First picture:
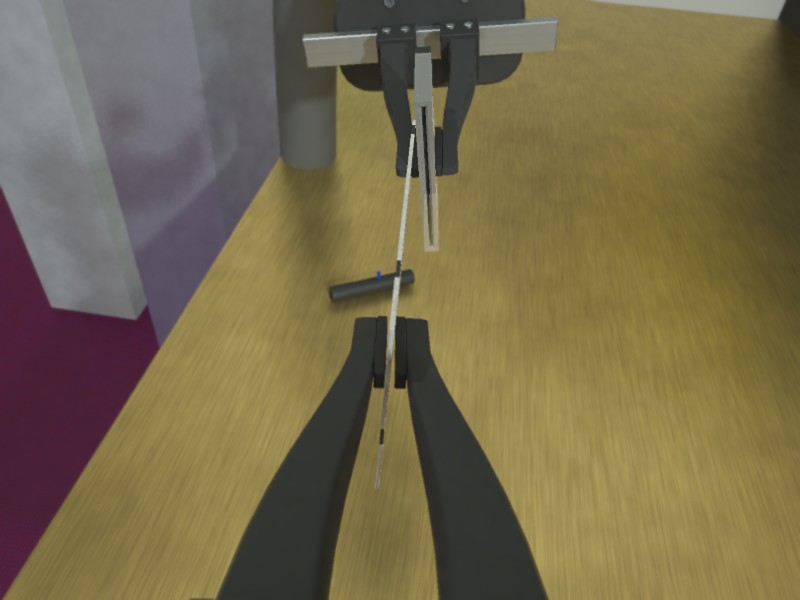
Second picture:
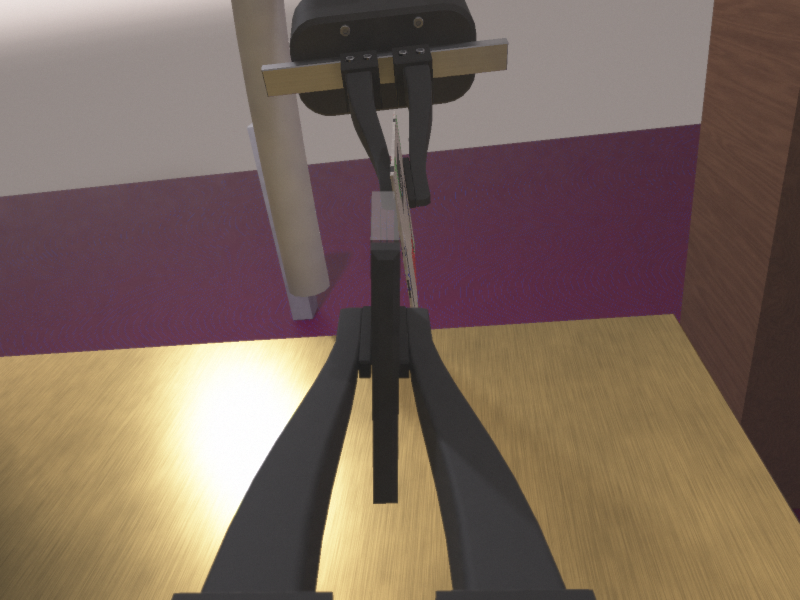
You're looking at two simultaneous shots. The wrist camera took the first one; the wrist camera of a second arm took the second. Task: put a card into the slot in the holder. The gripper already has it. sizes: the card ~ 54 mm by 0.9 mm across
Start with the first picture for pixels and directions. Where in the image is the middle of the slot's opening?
(427, 183)
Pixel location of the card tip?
(406, 200)
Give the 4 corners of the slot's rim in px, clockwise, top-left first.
(421, 111), (425, 111), (432, 244), (429, 244)
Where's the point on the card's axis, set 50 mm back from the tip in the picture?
(395, 306)
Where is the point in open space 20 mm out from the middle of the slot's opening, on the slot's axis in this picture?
(427, 220)
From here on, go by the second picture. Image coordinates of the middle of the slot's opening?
(383, 303)
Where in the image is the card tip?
(406, 270)
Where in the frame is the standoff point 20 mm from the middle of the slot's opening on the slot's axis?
(382, 273)
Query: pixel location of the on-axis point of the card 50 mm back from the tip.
(405, 209)
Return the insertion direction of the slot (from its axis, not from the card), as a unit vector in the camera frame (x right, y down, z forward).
[0.03, 0.42, -0.91]
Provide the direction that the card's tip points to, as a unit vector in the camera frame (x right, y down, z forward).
[-0.01, 0.47, -0.88]
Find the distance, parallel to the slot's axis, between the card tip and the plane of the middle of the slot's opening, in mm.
13.9 mm
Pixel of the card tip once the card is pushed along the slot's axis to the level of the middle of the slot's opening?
(408, 290)
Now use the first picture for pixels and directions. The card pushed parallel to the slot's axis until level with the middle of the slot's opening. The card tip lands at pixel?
(407, 176)
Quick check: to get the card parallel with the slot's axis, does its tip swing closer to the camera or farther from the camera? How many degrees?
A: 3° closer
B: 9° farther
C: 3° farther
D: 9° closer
A
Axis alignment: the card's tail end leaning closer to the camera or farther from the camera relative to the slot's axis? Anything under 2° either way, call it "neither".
closer
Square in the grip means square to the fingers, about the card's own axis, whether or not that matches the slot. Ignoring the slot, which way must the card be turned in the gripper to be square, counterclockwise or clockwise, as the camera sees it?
It must be turned counterclockwise in the gripper.
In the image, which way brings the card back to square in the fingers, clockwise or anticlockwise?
anticlockwise
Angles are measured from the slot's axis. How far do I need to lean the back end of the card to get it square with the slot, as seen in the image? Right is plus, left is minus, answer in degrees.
2°
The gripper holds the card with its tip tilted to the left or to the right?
The tip is tilted to the right.
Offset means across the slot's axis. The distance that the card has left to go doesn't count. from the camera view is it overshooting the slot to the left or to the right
to the left
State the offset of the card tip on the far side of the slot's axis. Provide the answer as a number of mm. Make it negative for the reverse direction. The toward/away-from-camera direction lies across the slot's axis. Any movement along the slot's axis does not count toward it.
-3.0
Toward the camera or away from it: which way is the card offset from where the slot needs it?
Toward
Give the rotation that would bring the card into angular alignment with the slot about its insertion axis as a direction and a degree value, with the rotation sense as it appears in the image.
anticlockwise 9 deg
